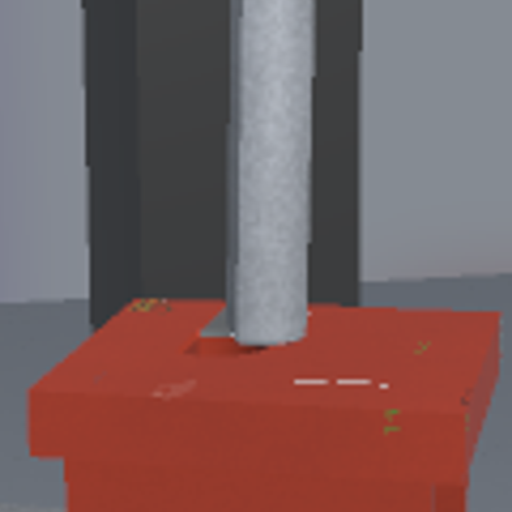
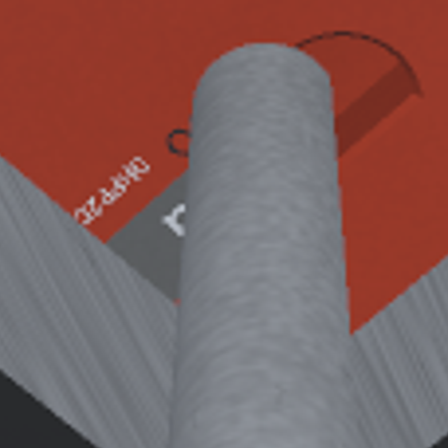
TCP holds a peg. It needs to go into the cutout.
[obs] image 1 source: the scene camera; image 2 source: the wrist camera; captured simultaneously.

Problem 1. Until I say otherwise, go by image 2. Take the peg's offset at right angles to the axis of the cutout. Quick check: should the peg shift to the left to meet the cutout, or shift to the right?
It should shift to the right.
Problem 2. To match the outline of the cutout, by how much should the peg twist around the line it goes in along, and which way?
Clockwise, 20°.
